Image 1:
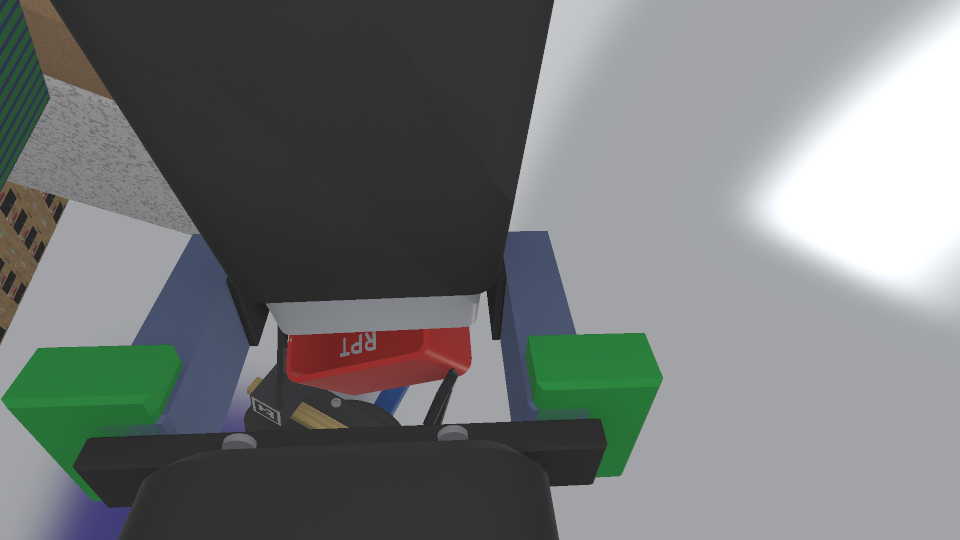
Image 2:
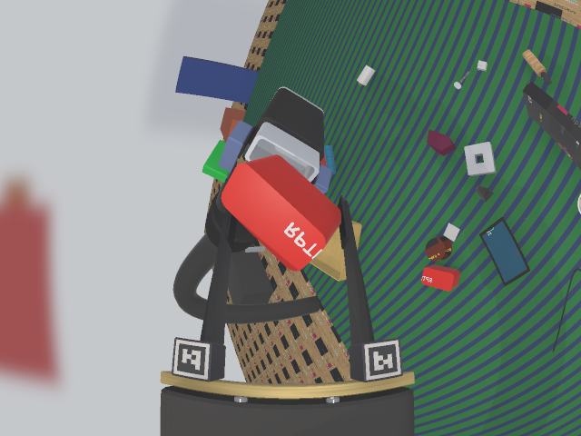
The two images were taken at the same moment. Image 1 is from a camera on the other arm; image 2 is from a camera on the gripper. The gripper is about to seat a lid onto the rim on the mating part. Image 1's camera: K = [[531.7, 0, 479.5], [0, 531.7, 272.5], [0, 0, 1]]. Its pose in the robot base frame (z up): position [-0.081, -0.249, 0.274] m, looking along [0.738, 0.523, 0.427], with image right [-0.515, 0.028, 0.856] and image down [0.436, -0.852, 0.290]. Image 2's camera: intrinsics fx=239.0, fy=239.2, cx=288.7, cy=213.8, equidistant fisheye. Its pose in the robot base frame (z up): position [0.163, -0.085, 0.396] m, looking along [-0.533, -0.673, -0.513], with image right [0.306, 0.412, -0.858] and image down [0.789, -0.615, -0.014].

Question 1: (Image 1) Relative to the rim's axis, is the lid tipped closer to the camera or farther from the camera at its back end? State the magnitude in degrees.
1 degree farther
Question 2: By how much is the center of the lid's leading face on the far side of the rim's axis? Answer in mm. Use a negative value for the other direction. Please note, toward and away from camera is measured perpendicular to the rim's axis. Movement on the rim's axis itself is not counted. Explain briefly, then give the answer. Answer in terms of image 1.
Image 1: leading end at (353, 329), rim at (380, 291)
Image 2: leading end at (296, 199), rim at (281, 163)
Let g be the gap along the axis, d the offset away from image 1's camera, and s the offset to the right in image 1
s ≈ -10.3 mm
In image 1 it looks 10.9 mm out along the axis: 0.5 g - 0.87 d - 0.06 s = 10.9
In image 2 it looks 13.7 mm across the axis (right is positive): 0.51 d - 0.86 s = 13.7
Solving: g = 37.1 mm, d = 9.5 mm
So: 9.5
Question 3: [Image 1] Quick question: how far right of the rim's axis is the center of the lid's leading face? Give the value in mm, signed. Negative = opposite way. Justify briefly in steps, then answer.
Leading end at (353, 329), rim at (380, 291)
Gap along the axis ≈ 37.2 mm
Pushed straight on, it lands at (336, 271)
Its miss has a component of 38.3 px left
Scale that way ≈ 3.72 px/mm
Offset = 38.3 / 3.72 = 10.3 mm
So: -10.3
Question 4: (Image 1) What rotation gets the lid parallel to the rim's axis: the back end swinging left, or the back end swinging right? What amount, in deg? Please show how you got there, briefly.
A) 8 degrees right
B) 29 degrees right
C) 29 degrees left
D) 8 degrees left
Leading end at (353, 329)
30 mm back along its center line: (400, 347)
If it were straight, that would be at (363, 362)
The difference has a component of 38.5 px right
At about 2.65 px/mm, that's 38.5 / 2.65 = 14.5 mm
Its back end leans asin(14.5 / 30) = 29° that way, so its leading end points left
So: C
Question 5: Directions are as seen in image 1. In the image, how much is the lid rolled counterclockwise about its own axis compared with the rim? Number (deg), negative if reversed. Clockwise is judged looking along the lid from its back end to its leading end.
1
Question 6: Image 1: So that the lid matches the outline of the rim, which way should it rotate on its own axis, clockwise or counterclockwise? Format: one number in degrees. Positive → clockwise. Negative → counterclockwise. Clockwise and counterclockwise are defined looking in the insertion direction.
1
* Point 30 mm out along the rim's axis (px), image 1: (388, 337)
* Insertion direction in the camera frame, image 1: [0.07, -0.52, -0.85]
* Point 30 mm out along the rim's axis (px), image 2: (275, 189)
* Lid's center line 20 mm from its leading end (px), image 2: (280, 210)
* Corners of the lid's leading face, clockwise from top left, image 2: (274, 150), (347, 216), (317, 246), (252, 185)
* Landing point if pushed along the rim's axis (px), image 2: (301, 165)
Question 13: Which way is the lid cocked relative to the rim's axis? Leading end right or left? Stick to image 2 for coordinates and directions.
Right
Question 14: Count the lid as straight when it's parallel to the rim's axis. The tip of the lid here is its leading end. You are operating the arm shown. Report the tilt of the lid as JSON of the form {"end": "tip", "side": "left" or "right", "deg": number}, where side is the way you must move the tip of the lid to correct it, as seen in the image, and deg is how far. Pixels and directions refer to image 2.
{"end": "tip", "side": "left", "deg": 23}
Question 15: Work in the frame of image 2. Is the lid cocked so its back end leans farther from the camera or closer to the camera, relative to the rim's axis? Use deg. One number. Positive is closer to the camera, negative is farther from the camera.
18
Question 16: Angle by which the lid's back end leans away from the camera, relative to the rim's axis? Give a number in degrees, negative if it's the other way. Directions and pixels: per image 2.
-18
